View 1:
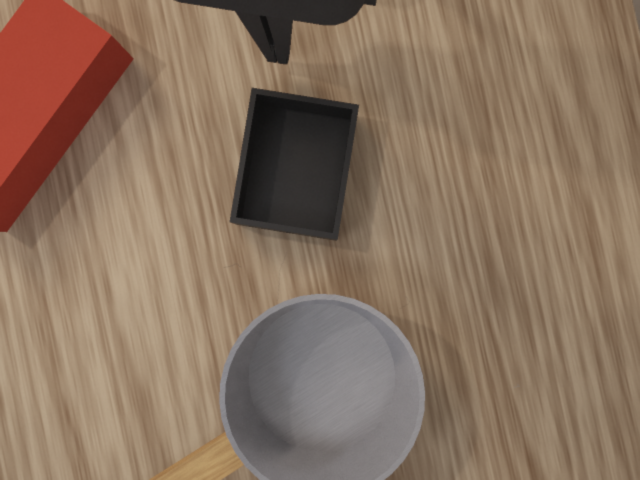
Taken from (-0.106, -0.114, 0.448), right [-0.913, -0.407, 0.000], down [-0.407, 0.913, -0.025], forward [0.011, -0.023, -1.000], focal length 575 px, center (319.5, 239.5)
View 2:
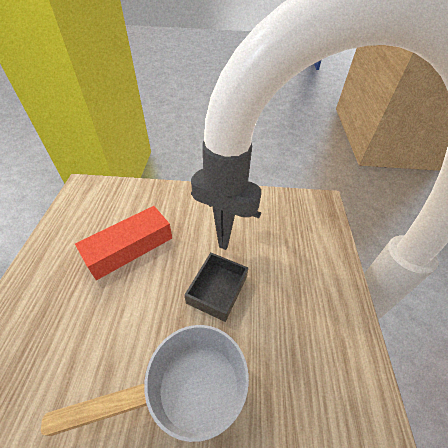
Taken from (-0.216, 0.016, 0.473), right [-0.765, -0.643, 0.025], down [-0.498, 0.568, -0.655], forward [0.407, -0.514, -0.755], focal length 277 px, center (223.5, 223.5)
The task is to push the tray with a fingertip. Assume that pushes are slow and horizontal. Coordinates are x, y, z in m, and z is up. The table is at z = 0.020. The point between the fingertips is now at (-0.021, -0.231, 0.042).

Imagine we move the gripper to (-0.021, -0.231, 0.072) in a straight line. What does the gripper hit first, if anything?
Nothing
